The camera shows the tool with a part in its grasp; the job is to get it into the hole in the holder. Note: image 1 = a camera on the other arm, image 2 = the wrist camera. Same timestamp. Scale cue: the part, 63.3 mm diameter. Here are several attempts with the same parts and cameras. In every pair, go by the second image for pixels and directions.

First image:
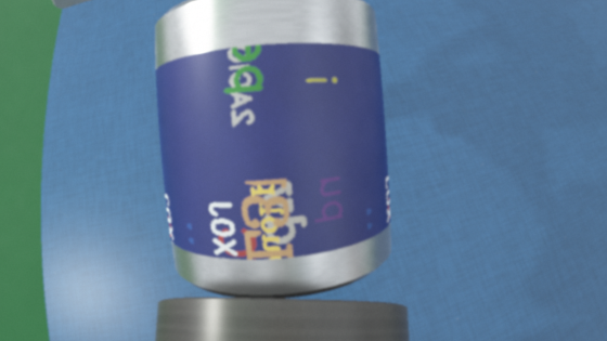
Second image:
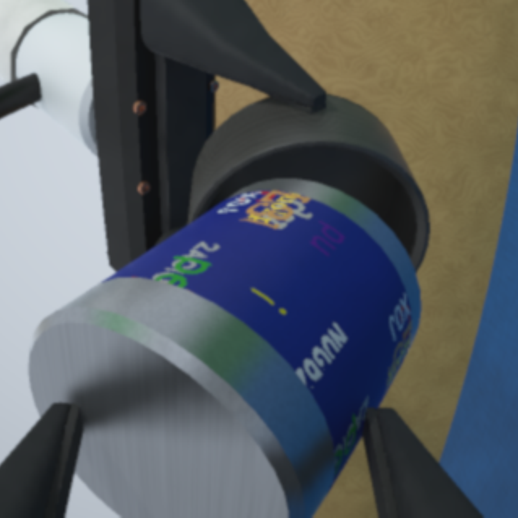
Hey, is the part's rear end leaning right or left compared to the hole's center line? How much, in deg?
29.1 deg left
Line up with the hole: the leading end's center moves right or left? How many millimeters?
2.6 mm right
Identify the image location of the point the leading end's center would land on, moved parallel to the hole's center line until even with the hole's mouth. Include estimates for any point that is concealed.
x=301, y=249

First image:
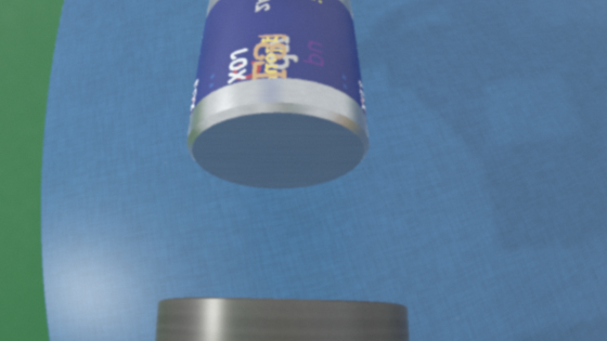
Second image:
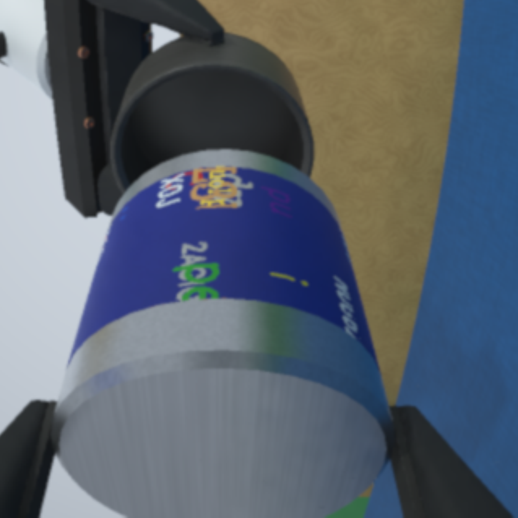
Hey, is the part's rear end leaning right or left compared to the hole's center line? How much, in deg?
1.3 deg left
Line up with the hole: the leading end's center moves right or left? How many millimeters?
3.8 mm left
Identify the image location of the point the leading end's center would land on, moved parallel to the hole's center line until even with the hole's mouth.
x=223, y=152

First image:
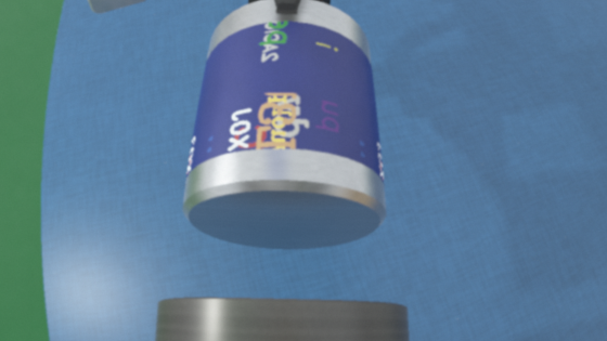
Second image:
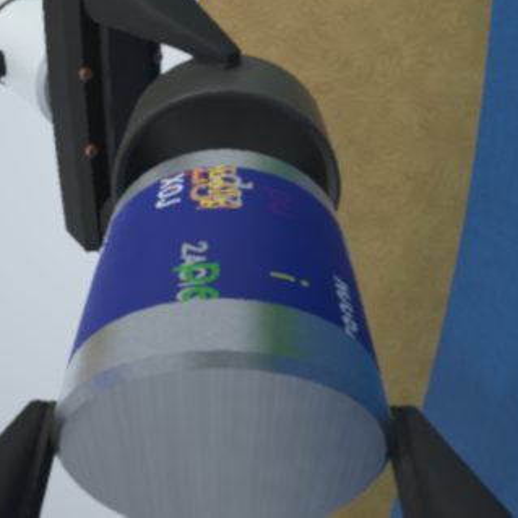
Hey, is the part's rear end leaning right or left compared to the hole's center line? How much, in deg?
0.0 deg
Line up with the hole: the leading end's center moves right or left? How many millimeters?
0.0 mm
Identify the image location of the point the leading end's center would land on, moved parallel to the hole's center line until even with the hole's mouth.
x=226, y=196

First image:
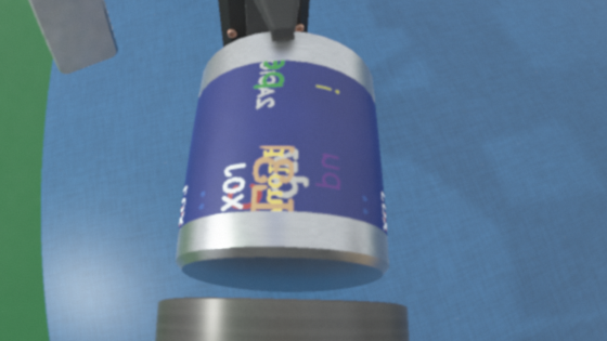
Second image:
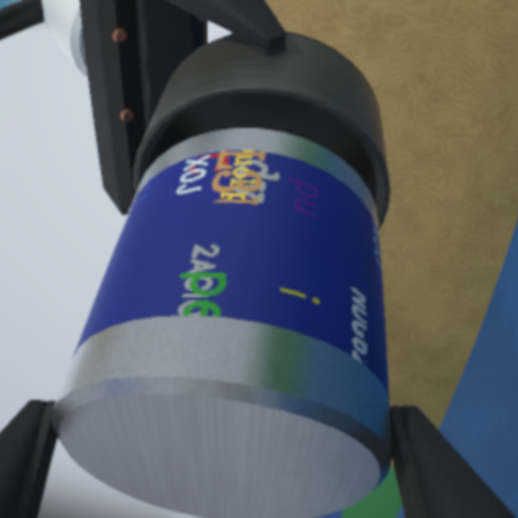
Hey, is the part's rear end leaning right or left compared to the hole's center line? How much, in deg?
0.0 deg
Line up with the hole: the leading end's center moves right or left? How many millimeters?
0.2 mm right
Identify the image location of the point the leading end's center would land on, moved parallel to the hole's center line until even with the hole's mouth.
x=259, y=197

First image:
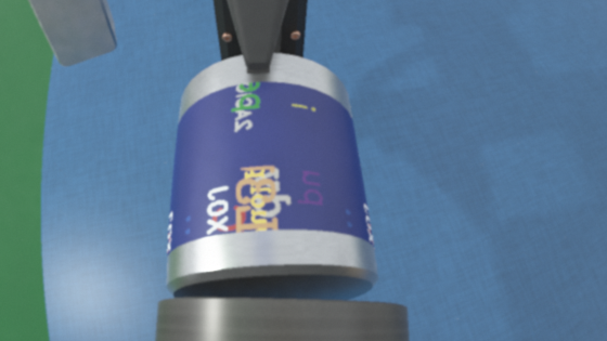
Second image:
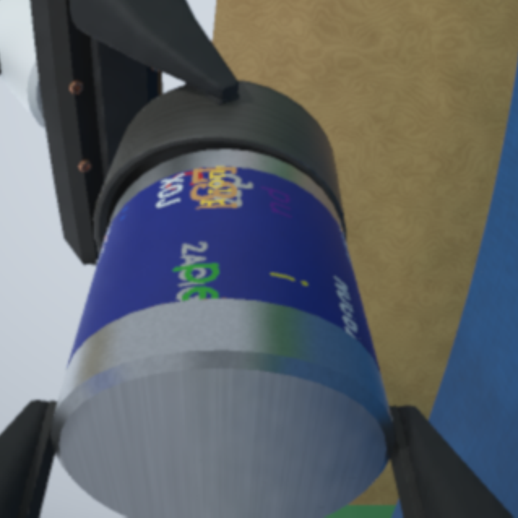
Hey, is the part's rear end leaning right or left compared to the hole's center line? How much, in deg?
2.7 deg right
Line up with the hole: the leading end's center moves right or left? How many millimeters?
2.0 mm left
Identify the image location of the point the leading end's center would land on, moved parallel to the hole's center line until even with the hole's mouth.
x=226, y=237

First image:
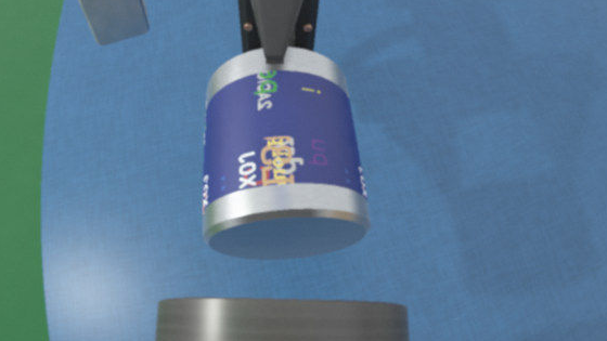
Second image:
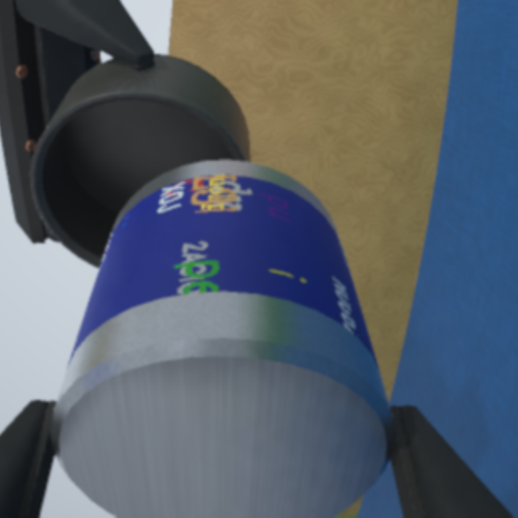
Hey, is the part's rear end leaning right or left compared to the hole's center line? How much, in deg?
0.7 deg left
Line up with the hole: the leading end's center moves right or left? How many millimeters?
27.3 mm left
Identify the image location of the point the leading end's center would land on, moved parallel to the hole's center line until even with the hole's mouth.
x=225, y=202
